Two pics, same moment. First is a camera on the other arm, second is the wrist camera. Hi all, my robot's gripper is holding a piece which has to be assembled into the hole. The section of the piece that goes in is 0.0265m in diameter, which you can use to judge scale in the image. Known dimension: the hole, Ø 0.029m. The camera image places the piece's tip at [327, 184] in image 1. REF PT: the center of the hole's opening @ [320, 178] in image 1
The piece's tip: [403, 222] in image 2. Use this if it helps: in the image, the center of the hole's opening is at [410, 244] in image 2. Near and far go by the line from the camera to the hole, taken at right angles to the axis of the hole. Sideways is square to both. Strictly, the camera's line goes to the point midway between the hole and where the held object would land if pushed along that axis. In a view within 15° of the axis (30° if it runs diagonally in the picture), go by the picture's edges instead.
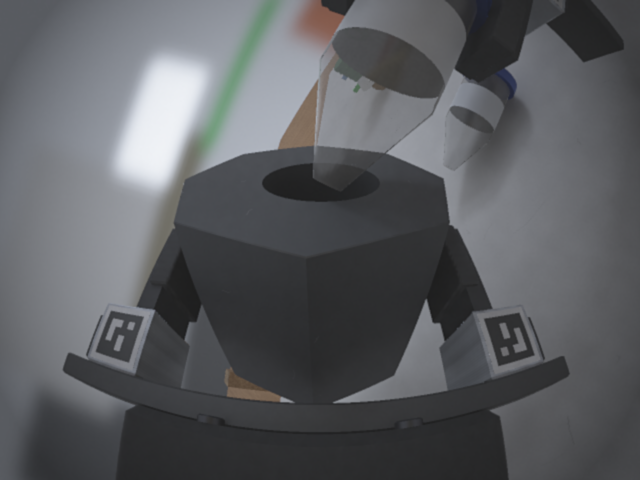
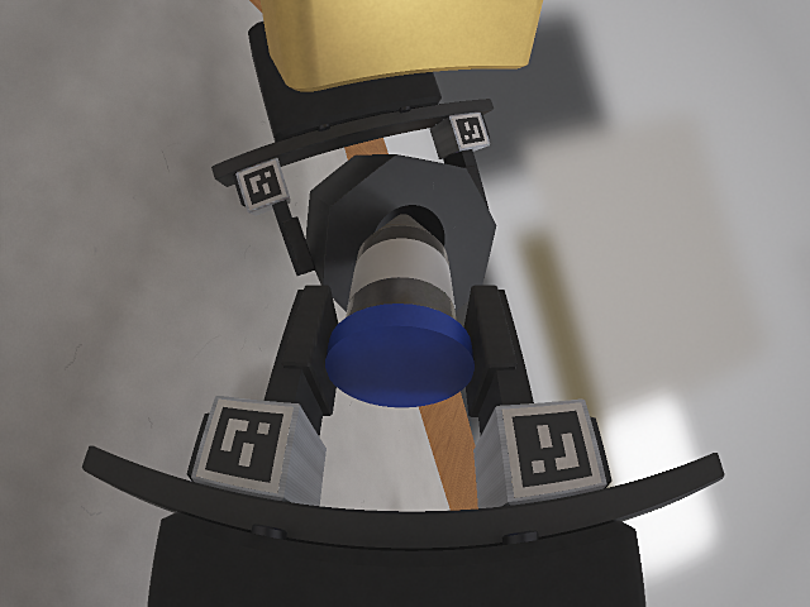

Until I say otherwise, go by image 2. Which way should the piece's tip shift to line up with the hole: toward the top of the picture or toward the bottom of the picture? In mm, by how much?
Down, 5.6 mm

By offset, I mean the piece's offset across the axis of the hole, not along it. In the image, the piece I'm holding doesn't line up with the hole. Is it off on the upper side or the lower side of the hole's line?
upper

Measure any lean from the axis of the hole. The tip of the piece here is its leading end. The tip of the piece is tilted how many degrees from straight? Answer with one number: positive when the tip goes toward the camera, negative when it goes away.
-9°

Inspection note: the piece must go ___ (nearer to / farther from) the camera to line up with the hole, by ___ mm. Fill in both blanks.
Farther from, 7.5 mm

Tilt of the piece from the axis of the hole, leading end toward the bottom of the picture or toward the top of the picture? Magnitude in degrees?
Up, 28°

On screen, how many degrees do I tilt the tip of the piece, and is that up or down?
28°, down

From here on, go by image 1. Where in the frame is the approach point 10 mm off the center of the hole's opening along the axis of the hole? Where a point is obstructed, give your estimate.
[321, 138]

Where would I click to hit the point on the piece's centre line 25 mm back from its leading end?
[378, 83]

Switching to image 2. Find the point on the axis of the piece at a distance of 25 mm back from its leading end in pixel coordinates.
[402, 267]

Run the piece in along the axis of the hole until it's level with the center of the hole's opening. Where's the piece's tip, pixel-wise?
[401, 221]

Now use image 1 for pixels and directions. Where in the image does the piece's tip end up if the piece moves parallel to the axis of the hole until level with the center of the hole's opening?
[326, 192]

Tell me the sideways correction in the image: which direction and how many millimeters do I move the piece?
Left, 1.4 mm

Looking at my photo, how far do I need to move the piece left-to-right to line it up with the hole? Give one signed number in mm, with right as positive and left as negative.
-1.4 mm

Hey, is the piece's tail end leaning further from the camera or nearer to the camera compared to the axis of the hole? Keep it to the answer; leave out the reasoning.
Further

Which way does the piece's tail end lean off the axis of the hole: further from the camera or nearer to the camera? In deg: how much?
Further, 16°

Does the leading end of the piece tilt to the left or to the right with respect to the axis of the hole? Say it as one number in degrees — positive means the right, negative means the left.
-25

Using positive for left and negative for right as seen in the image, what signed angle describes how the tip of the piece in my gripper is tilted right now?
25°
